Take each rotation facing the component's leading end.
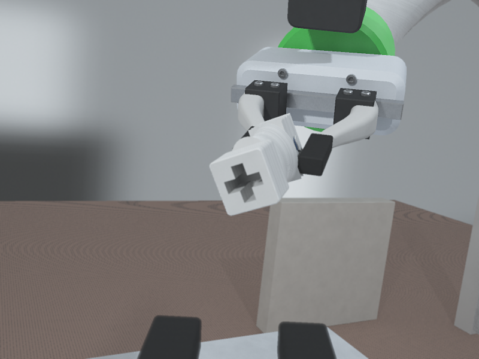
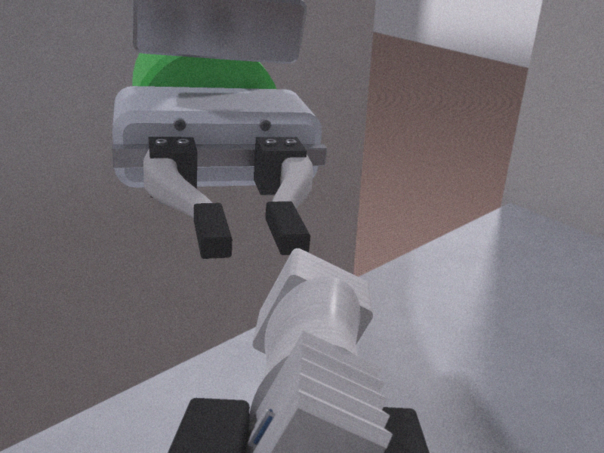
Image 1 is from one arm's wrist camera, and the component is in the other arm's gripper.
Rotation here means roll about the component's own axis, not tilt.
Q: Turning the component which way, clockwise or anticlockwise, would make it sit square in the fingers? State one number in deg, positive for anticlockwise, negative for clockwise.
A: -25
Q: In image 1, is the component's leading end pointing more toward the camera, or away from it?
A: toward
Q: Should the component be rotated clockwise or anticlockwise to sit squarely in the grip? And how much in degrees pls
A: clockwise, 25°
